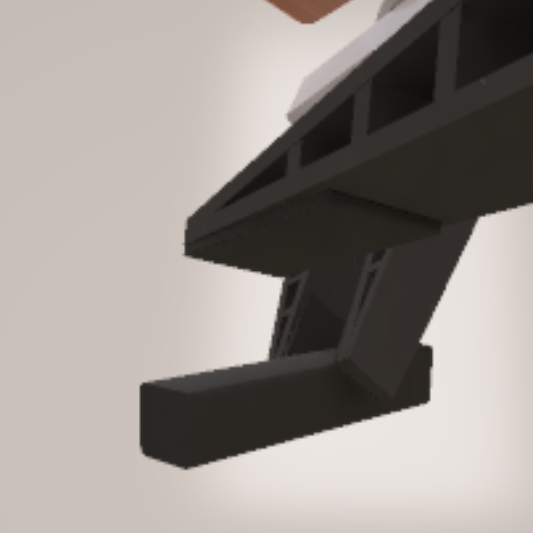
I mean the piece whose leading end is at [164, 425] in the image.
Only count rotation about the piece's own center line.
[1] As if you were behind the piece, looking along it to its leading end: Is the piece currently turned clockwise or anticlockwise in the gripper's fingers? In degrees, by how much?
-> 26.7° anticlockwise
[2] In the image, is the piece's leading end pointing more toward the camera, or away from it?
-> Toward
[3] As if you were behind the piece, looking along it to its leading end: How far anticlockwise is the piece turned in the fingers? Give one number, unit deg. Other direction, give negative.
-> 26.7
